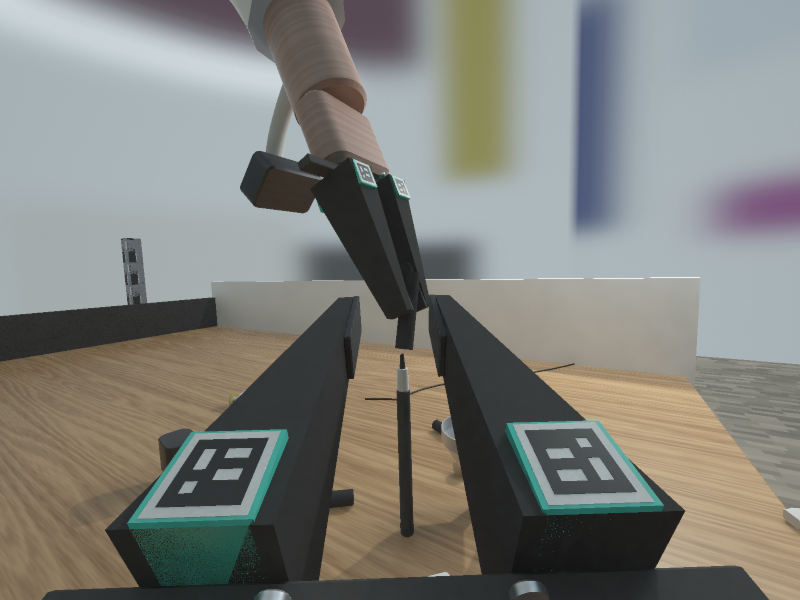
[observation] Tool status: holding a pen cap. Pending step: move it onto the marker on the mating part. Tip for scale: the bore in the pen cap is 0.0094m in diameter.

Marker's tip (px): (402, 354)
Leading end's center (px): (403, 349)
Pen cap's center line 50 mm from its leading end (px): (411, 276)
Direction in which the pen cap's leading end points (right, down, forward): [-0.10, 0.99, -0.13]
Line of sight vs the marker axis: 75°
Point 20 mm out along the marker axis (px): (401, 325)

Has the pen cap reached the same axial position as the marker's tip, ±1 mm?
No
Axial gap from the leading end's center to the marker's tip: 5.5 mm
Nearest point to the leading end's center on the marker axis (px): (401, 346)
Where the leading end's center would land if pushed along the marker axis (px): (404, 357)

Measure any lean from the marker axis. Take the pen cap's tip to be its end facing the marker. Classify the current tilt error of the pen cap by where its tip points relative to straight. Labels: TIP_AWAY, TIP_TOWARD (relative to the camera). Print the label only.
TIP_TOWARD

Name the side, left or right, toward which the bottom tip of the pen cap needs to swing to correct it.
right

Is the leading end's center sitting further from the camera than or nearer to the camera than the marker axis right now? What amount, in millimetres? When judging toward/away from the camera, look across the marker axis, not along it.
Unclear from this view: somewhere between 14.0 mm nearer and 2.0 mm nearer. A closer look or another angle would help.
